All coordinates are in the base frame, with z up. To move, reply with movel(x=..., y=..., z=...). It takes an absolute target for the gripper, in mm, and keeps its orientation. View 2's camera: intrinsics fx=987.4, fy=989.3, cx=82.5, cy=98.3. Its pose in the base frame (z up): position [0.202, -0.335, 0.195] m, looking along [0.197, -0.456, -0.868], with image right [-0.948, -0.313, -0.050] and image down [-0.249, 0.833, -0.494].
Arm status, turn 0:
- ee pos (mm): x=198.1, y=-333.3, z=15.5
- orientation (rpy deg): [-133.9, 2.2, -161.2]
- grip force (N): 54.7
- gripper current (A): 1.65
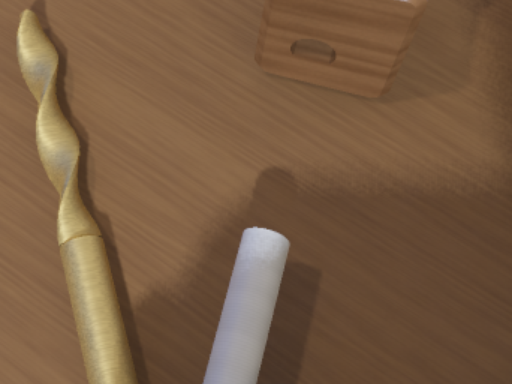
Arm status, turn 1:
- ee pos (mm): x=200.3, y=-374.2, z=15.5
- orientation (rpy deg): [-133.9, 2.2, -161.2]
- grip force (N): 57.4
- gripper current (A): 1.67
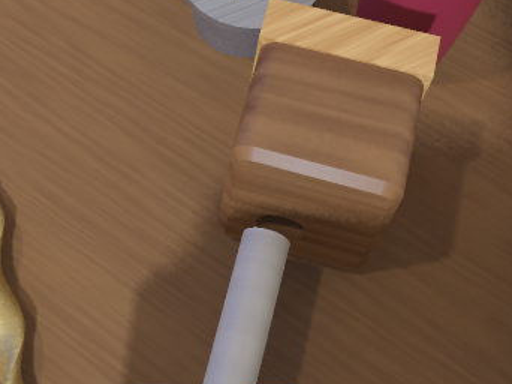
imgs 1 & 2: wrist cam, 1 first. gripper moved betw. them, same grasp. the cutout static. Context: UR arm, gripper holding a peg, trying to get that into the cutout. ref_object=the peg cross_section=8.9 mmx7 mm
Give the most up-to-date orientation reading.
[-133.9, 2.2, -161.2]

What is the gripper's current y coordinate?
-374.2
